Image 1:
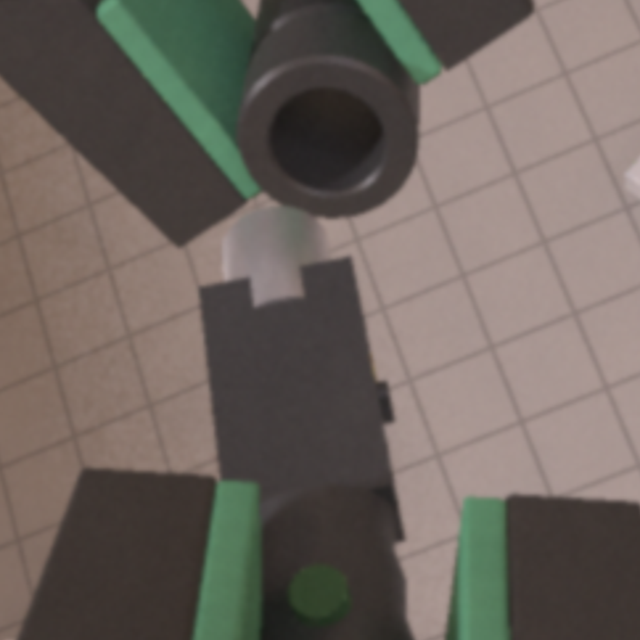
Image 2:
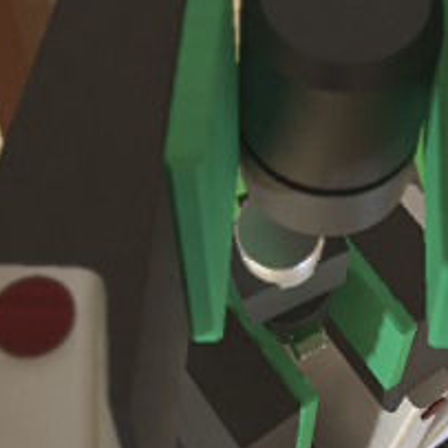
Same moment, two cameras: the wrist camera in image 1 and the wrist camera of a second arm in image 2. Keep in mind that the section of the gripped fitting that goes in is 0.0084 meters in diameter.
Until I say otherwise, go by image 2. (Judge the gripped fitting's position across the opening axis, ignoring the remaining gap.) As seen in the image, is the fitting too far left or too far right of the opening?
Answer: Too far left
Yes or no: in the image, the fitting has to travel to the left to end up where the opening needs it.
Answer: No
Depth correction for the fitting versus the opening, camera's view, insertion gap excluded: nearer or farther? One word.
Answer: farther
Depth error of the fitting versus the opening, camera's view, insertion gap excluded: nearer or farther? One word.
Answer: nearer
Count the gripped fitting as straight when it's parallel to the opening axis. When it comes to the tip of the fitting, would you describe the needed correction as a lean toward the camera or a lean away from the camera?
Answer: Away
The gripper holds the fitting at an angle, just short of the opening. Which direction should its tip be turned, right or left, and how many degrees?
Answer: Right, 2 degrees
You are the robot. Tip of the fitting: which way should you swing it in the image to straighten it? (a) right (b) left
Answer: a
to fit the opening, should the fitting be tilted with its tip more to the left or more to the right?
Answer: right
